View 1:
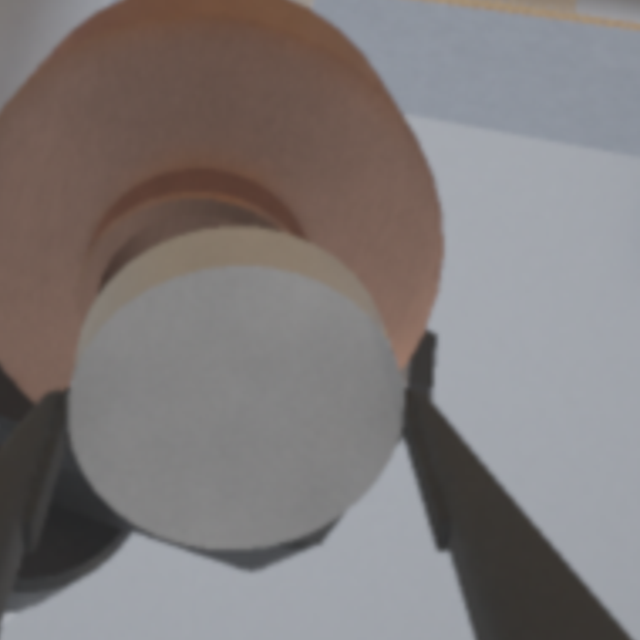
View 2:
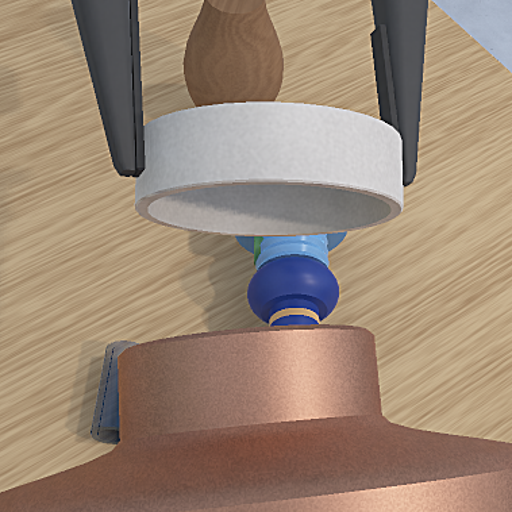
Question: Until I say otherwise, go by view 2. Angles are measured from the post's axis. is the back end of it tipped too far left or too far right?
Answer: right
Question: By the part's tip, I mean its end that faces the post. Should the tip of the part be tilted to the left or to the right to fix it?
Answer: The tip should be tilted to the right.
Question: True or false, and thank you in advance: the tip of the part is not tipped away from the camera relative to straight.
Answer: False
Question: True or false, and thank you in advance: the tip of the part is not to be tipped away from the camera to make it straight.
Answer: True
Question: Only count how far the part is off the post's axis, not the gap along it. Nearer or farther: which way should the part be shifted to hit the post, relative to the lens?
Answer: Nearer
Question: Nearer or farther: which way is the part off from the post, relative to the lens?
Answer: Farther
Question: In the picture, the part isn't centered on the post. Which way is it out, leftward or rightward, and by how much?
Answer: Rightward, 5.0 mm
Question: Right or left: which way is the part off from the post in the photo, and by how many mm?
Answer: Right, 5.0 mm
